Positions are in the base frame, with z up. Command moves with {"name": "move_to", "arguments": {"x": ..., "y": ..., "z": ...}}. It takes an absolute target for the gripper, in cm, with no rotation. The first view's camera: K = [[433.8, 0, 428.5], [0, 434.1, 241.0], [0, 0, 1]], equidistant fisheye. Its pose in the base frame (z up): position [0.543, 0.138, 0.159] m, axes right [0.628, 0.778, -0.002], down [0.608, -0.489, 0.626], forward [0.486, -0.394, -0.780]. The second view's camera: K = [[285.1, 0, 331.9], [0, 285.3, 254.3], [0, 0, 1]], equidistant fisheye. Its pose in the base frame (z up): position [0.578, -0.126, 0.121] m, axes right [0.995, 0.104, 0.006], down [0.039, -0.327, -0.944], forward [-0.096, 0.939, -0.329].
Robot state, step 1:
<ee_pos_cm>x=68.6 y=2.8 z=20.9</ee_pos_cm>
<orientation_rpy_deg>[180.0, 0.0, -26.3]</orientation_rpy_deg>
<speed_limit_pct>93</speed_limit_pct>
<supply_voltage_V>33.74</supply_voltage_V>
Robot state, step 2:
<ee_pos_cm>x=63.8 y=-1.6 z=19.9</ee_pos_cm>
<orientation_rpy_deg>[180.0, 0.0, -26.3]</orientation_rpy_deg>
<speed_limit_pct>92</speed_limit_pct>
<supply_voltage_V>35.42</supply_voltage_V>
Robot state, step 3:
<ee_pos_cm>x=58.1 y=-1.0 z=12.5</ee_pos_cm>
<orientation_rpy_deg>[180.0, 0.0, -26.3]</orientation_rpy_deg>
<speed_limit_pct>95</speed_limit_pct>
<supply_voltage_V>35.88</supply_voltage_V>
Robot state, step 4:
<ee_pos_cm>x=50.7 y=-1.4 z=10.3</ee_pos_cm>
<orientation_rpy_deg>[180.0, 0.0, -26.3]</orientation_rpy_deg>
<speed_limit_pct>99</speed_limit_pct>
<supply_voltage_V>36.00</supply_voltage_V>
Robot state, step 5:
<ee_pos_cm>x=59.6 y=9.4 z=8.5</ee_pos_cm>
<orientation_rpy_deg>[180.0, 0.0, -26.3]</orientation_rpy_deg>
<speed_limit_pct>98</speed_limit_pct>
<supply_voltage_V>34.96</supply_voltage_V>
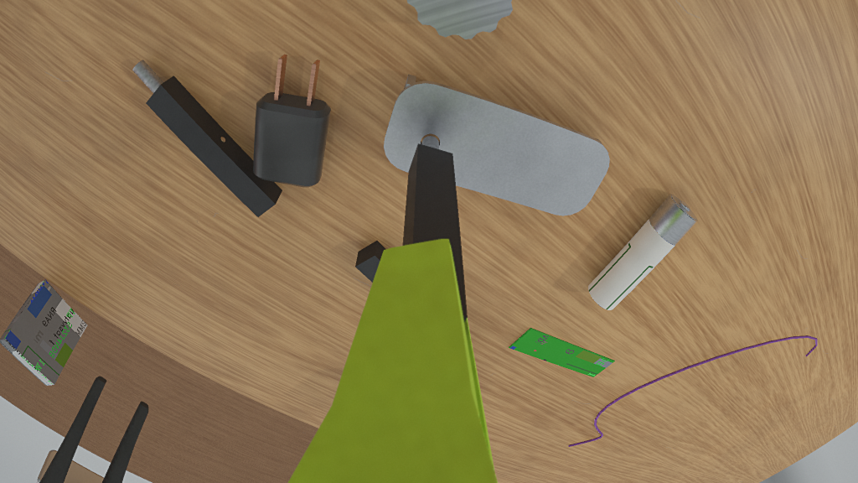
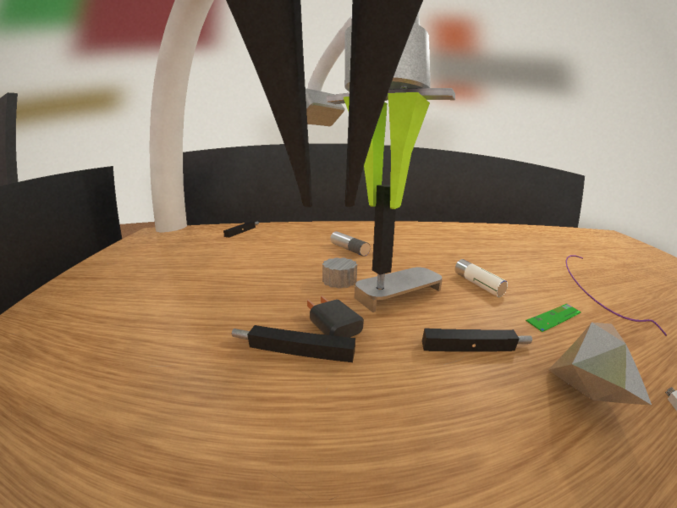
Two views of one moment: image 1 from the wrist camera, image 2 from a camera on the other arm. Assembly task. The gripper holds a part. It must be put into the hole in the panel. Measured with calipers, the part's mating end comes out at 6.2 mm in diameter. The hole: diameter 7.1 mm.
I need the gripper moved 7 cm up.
{"name": "move_to", "arguments": {"x": 59.6, "y": 9.4, "z": 15.5}}
